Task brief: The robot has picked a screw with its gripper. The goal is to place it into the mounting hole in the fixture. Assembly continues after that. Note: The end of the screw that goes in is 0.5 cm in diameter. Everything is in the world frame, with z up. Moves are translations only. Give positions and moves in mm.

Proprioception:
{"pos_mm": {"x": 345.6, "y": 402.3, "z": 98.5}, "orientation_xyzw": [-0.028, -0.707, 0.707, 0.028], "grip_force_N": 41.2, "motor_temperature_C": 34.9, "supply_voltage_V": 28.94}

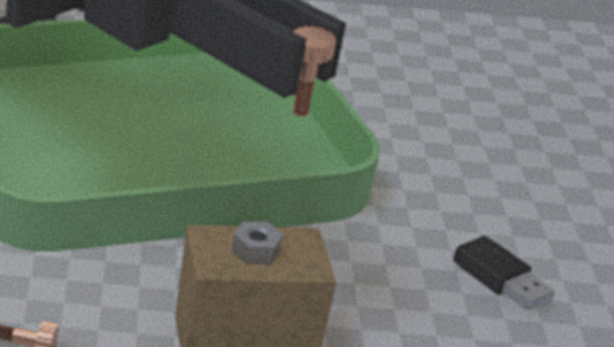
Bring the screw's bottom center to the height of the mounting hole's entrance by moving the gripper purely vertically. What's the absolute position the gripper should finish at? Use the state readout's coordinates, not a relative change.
{"x": 345.6, "y": 402.3, "z": 61.0}

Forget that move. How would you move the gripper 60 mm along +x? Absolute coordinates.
{"x": 405.6, "y": 402.3, "z": 98.5}
